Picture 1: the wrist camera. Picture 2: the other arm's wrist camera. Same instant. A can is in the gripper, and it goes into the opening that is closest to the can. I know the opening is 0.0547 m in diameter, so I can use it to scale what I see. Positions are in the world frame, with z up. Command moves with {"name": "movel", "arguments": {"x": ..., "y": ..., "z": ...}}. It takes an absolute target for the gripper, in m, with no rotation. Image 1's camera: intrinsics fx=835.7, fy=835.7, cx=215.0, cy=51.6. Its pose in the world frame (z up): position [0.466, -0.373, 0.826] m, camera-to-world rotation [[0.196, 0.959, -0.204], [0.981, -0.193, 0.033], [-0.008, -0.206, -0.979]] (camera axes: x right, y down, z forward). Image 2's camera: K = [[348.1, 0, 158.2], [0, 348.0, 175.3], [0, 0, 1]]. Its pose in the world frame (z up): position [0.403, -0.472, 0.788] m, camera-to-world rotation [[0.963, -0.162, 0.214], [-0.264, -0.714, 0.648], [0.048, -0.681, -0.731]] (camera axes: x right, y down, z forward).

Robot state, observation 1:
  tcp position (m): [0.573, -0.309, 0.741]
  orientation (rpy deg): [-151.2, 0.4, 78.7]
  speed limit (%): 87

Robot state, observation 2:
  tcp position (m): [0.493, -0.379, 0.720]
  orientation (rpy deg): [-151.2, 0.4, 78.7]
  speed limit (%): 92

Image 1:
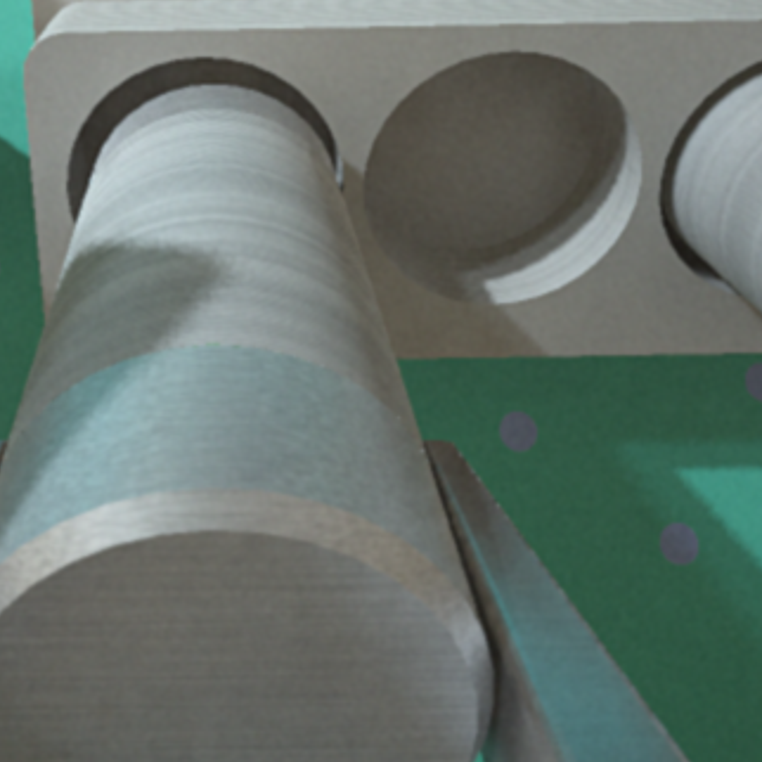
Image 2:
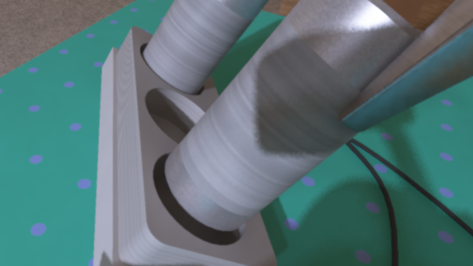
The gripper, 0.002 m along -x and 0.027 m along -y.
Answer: {"name": "movel", "arguments": {"x": 0.491, "y": -0.406, "z": 0.720}}
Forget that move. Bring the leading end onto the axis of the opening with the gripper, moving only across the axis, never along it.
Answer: {"name": "movel", "arguments": {"x": 0.492, "y": -0.381, "z": 0.720}}
